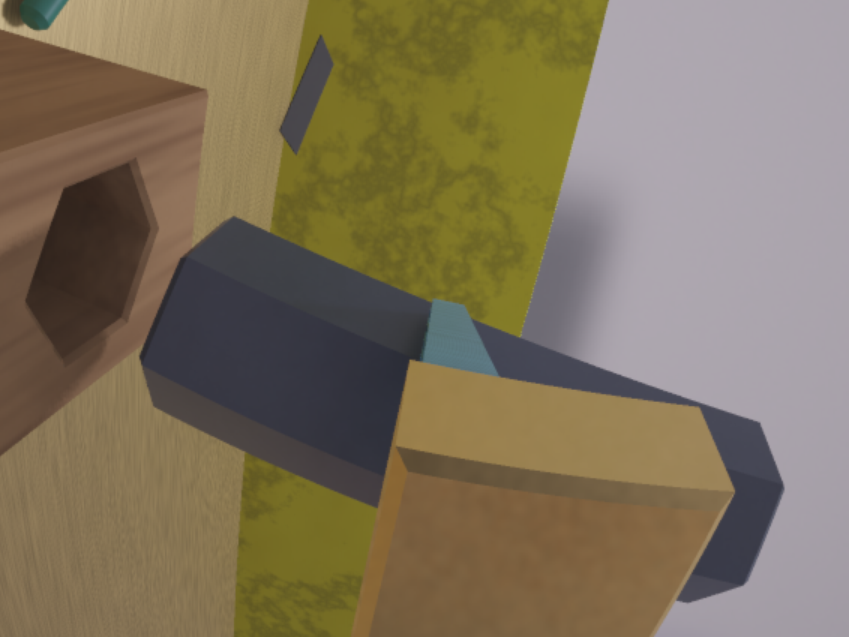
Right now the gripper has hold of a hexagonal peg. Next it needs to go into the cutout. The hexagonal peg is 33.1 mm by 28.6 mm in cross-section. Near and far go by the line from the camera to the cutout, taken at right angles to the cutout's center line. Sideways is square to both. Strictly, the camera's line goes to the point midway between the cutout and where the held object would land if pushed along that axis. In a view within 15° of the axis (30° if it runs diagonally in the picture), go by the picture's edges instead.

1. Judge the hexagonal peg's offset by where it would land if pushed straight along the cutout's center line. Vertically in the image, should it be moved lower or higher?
Higher
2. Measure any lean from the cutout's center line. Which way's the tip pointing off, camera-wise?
Toward the camera.
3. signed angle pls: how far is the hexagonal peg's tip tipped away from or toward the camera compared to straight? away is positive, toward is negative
-10°
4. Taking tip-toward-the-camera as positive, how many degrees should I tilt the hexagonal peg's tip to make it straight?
-10 degrees
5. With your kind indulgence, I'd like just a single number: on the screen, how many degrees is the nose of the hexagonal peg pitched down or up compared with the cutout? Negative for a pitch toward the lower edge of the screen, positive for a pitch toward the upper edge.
+5°
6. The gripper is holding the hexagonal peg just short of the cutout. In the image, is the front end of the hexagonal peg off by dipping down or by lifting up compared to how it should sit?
up
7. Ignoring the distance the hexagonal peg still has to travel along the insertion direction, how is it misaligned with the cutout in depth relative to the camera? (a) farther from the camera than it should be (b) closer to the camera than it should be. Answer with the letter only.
a
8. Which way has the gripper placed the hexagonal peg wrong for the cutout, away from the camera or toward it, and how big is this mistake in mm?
Away from the camera, 4.7 mm.
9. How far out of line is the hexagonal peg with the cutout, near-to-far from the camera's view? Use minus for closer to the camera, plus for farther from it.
+4.7 mm
